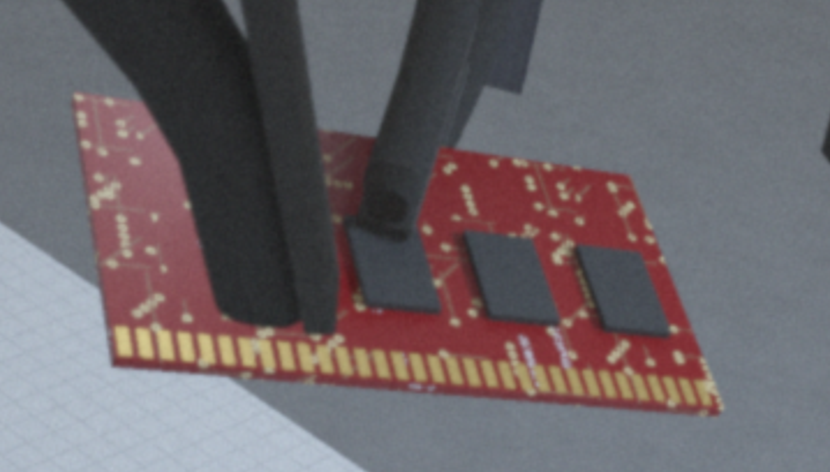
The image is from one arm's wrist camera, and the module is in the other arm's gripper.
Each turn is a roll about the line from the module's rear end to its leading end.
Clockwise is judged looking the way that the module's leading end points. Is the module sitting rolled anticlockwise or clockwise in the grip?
anticlockwise

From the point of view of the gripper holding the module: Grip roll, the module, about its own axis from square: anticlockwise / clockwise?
anticlockwise

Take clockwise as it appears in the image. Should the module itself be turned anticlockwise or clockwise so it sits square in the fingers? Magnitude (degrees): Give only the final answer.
14 degrees anticlockwise
